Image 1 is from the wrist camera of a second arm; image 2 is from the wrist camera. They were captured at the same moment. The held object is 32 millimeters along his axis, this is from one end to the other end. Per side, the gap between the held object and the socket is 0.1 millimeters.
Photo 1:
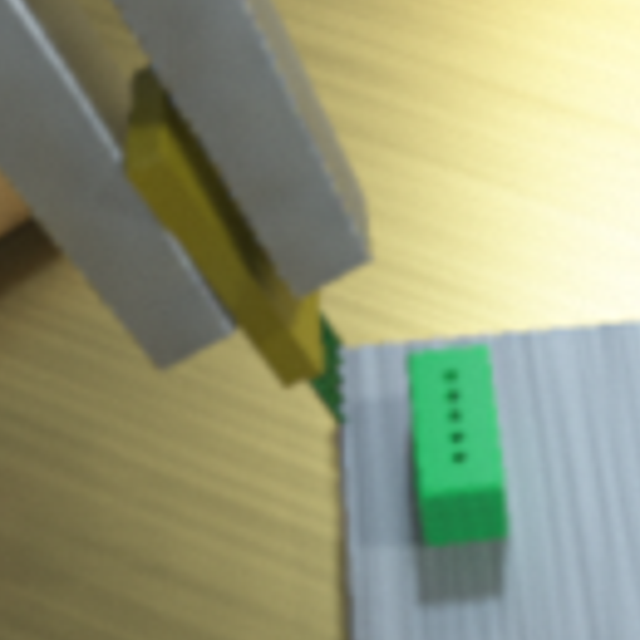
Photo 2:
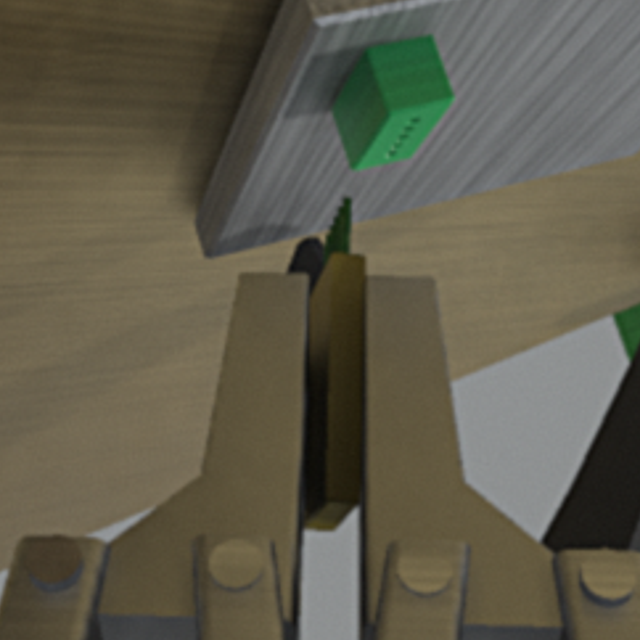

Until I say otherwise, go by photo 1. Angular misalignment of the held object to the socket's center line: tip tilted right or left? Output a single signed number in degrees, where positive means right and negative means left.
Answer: 20
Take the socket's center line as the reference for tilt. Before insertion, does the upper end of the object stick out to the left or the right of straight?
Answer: left
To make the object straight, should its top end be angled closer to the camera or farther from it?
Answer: It should be angled closer to the camera.
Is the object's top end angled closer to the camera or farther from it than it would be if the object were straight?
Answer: It's angled farther from the camera.
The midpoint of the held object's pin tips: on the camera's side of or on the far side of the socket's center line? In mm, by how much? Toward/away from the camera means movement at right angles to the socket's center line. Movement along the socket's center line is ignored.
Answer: 0.1 mm to the camera's side
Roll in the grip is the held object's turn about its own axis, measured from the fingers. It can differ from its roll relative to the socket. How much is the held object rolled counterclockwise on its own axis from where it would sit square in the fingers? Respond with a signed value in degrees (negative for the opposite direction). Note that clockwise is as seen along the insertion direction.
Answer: -10
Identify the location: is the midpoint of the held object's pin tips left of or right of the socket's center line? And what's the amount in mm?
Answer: 9.7 mm left
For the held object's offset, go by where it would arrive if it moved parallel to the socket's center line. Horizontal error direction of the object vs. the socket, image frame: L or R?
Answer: L
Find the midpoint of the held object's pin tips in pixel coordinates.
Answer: (340, 382)
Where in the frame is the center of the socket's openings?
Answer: (454, 415)
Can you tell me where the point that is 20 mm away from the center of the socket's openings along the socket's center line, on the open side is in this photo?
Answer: (433, 262)
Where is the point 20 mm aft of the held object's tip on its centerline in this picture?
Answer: (227, 224)
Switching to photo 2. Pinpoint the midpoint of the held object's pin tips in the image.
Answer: (337, 217)
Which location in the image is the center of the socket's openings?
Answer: (401, 138)
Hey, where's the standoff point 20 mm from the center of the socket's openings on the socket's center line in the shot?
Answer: (459, 308)
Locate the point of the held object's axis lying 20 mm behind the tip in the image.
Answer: (333, 396)
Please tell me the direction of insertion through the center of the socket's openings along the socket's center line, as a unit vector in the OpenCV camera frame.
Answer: [-0.29, -0.92, 0.25]
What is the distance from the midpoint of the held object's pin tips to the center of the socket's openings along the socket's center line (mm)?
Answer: 6.9
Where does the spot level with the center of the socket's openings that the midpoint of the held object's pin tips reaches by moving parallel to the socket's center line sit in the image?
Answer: (319, 159)
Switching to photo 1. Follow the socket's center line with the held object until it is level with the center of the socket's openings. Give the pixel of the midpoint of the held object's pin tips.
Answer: (350, 432)
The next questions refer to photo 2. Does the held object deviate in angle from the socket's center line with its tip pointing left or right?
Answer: right
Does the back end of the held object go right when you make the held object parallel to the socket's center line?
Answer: yes
